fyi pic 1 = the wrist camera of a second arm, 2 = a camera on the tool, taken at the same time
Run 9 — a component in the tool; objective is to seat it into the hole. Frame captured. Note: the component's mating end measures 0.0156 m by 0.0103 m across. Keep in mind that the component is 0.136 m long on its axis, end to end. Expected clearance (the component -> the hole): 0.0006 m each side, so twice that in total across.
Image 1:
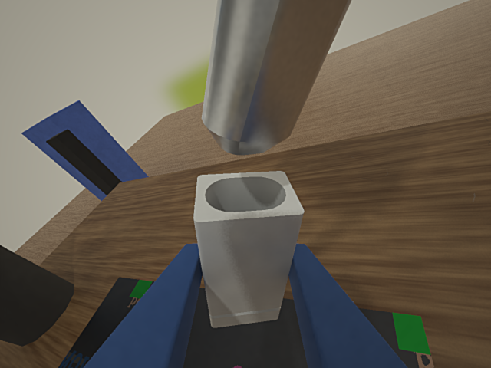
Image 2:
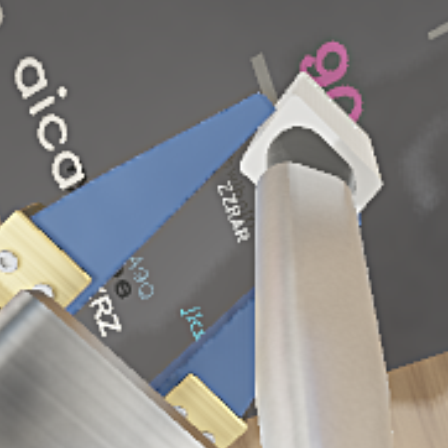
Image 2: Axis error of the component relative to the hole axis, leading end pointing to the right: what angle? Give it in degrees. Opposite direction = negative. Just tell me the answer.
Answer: -4
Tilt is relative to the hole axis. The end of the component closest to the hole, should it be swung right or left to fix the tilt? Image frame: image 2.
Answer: It should be swung right.
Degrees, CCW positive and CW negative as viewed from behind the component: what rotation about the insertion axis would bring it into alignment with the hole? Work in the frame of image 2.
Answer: -22°
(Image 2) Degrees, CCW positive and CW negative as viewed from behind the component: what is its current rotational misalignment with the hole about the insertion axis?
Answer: 22°
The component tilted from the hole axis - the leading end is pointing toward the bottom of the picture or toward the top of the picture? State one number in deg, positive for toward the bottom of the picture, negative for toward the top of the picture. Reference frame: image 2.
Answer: -15
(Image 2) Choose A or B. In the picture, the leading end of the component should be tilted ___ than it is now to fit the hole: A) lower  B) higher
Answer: A
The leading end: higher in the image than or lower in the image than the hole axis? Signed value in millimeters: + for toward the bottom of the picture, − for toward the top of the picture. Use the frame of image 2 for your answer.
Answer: -0.2
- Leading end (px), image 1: [243, 143]
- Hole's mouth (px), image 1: [245, 192]
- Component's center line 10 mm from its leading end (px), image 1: [260, 86]
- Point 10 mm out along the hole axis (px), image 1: [247, 148]
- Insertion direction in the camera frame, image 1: [-0.02, 0.81, 0.58]
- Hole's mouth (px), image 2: [311, 175]
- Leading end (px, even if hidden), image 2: [304, 188]
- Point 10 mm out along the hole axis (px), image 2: [310, 188]
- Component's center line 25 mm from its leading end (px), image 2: [312, 278]
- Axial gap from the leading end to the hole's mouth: 11.2 mm
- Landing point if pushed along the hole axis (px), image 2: [306, 173]
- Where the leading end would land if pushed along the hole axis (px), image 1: [242, 193]
